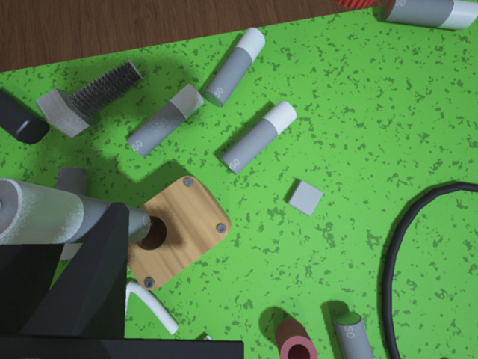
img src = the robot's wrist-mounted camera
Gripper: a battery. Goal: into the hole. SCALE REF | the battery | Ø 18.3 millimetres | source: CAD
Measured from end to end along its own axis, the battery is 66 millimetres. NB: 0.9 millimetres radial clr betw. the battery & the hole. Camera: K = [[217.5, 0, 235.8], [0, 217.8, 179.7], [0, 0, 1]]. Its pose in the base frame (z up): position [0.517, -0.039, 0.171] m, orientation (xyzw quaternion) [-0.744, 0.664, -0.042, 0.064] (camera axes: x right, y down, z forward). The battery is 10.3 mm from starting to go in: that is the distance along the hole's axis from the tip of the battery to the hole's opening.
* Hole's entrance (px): (150, 232)
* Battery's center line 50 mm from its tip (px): (46, 215)
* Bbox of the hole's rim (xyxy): [133, 215, 166, 250]
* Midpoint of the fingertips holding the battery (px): (94, 205)
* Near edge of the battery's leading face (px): (151, 222)
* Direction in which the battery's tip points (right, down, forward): [0.17, 0.26, 0.95]
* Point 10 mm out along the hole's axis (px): (142, 234)
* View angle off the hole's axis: 23°
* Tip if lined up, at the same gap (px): (142, 234)
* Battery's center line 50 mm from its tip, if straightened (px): (63, 233)
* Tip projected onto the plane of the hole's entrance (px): (144, 224)
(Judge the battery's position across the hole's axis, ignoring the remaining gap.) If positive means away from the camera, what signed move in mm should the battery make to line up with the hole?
-3.2 mm
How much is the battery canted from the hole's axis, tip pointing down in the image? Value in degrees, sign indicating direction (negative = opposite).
8
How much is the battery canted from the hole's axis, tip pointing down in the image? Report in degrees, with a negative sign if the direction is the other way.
8
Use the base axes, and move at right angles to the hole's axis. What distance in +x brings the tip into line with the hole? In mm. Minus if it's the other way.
-4.5
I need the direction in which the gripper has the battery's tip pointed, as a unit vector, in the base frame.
[-0.10, -0.16, -0.98]
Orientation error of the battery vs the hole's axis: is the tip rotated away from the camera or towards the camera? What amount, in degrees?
Towards, 7°
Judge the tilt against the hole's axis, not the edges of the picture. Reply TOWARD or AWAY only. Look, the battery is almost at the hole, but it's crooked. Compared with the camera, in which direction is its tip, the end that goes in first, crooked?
TOWARD
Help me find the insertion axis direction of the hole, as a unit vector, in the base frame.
[0.00, 0.00, -1.00]
